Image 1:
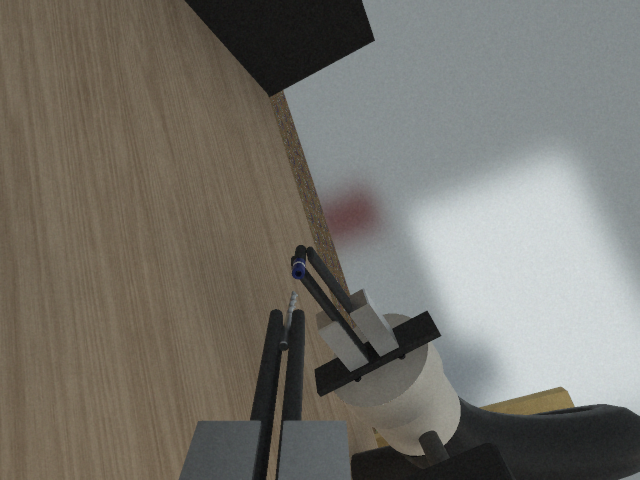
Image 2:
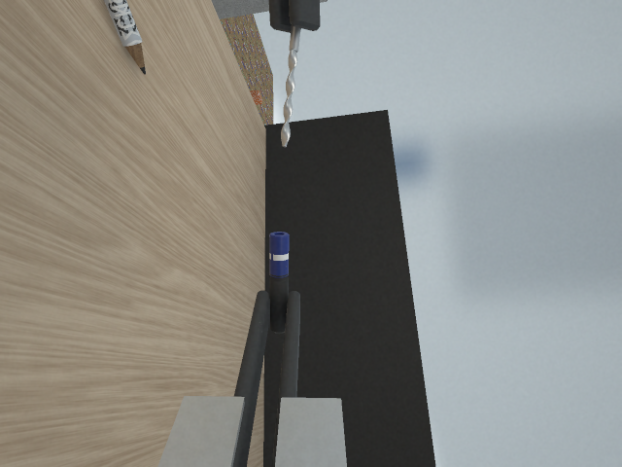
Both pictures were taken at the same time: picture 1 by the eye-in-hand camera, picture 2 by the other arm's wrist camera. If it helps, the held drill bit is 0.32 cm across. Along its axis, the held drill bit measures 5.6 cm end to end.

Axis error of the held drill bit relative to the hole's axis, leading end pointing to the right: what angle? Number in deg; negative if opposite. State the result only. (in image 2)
-5.6
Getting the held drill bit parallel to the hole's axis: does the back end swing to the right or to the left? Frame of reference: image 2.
Left
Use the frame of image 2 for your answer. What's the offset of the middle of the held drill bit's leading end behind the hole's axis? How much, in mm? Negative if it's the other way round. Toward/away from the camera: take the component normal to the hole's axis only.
+2.4
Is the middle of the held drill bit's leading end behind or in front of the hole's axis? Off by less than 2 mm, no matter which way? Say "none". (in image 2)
Behind
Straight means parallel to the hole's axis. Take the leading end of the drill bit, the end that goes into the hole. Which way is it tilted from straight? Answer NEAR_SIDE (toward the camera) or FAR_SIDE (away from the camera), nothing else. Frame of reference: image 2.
NEAR_SIDE
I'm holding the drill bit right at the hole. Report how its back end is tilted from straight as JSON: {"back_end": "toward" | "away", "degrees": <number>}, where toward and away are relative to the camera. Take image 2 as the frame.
{"back_end": "away", "degrees": 8.1}
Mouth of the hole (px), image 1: [298, 273]
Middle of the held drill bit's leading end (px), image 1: [294, 294]
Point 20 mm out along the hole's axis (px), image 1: [296, 290]
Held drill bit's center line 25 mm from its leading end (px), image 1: [290, 312]
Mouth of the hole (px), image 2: [279, 233]
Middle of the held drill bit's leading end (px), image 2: [284, 146]
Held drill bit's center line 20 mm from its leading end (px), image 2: [290, 85]
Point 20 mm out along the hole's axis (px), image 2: [279, 175]
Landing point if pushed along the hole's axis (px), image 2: [284, 232]
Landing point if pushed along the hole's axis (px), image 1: [298, 268]
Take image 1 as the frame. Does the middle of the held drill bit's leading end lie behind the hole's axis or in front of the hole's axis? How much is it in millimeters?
3.0 mm in front
